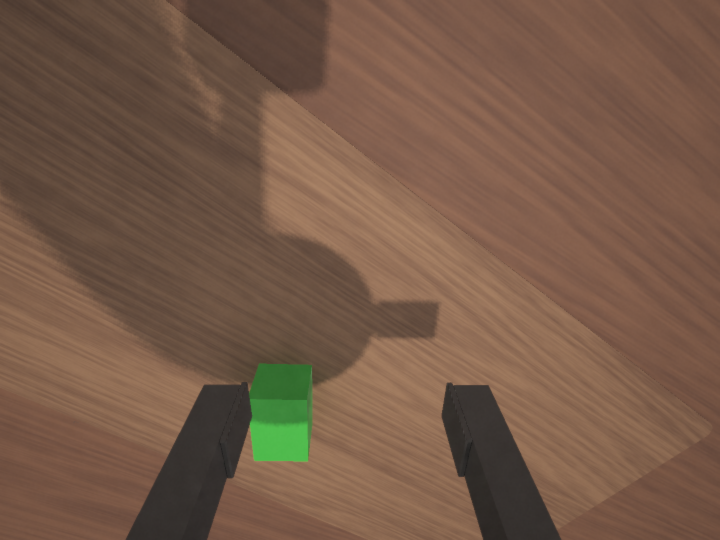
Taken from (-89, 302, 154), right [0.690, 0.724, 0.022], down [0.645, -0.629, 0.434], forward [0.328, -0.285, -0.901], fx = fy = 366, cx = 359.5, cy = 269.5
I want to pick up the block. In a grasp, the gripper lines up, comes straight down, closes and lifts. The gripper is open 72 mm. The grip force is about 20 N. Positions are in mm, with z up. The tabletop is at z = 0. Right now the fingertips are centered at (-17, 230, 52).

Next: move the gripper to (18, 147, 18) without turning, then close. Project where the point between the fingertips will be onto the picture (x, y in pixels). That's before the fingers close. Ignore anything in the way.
(285, 465)

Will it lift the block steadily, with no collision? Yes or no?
No
